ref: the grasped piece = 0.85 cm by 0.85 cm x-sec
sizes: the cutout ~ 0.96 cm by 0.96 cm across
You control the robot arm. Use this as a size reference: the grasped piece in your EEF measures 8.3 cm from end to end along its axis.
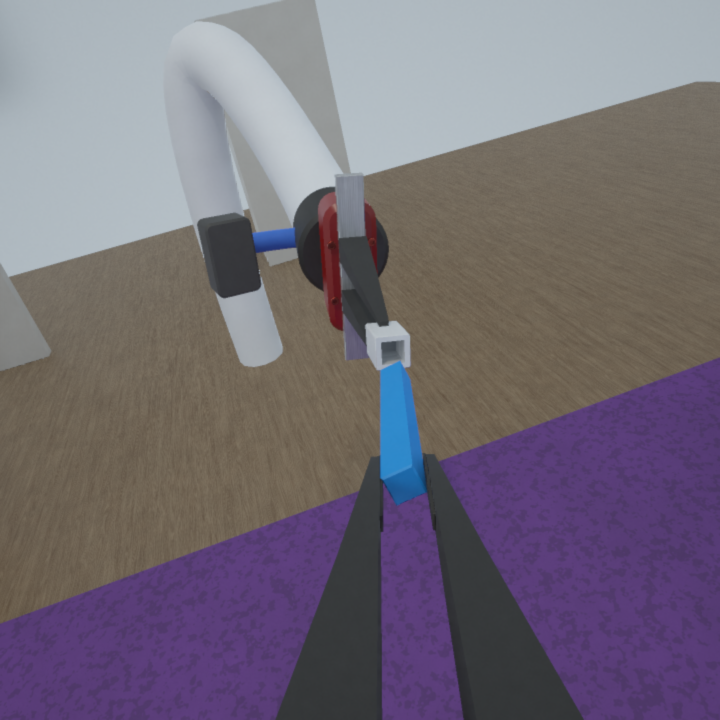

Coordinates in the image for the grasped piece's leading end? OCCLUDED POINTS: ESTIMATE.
(395, 374)
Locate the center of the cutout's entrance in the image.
(393, 352)
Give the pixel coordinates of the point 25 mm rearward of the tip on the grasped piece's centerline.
(397, 397)
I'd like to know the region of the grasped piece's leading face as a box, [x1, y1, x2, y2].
[382, 361, 408, 386]
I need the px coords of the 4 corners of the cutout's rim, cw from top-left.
(380, 342), (404, 339), (405, 362), (382, 365)
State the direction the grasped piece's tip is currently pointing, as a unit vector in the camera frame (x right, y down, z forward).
[0.04, -0.30, 0.95]
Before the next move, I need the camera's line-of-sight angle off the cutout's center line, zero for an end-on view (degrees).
20
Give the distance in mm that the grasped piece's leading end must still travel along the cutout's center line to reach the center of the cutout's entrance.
14.7 mm
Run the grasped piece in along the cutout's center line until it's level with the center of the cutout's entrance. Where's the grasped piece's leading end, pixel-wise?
(387, 363)
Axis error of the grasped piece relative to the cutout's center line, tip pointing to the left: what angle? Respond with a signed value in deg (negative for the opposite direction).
-10
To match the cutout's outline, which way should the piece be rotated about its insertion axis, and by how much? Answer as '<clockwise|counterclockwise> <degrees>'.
clockwise 24
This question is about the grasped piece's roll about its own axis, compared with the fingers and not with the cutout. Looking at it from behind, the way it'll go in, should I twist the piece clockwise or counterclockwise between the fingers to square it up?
clockwise
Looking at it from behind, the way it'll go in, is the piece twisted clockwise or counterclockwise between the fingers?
counterclockwise
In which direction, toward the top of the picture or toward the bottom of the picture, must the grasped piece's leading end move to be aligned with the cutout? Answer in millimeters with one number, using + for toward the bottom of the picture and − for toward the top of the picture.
-4.4
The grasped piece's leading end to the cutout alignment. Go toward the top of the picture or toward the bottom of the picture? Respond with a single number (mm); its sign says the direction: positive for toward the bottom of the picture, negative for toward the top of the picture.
-4.4
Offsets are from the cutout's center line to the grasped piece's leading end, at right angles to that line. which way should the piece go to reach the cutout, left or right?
right
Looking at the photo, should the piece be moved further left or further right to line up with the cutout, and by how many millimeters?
Further right, 2.1 mm
